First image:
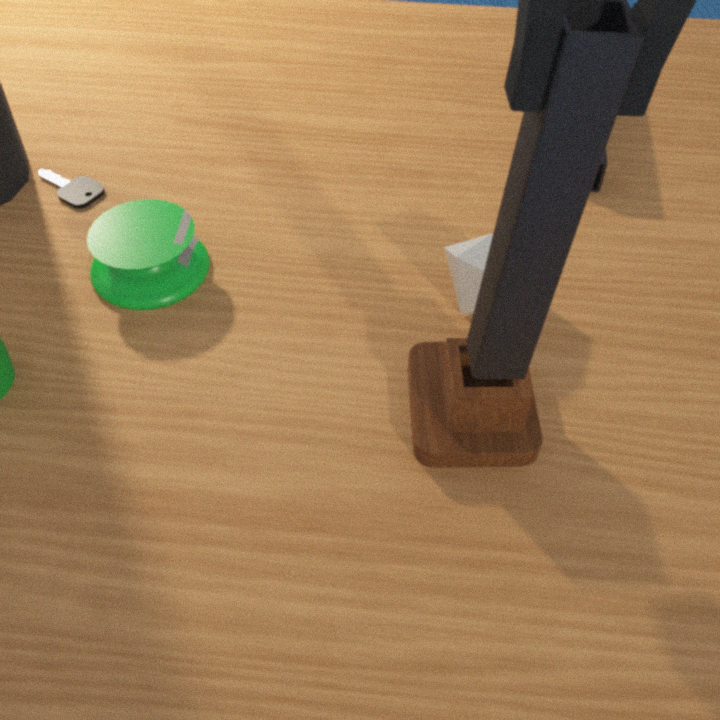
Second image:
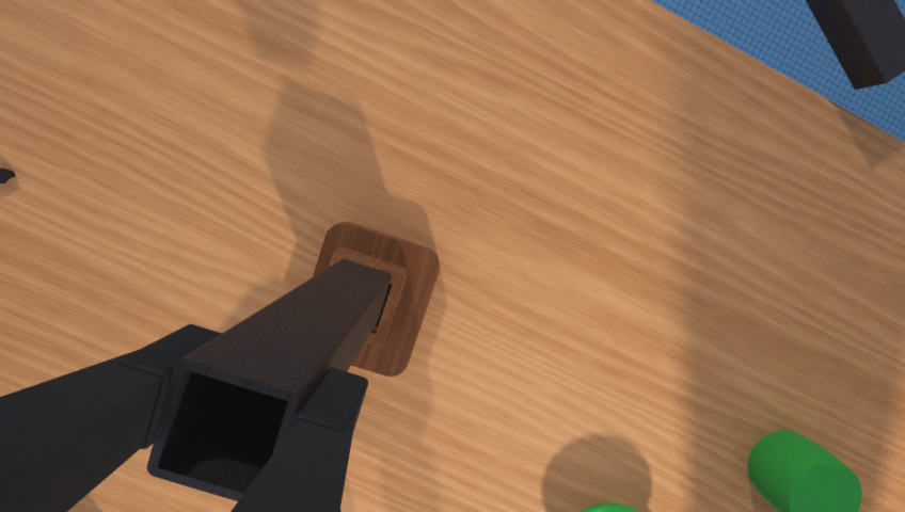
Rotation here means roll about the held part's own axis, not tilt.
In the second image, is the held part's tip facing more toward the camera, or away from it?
Away

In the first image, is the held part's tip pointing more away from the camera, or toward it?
Away
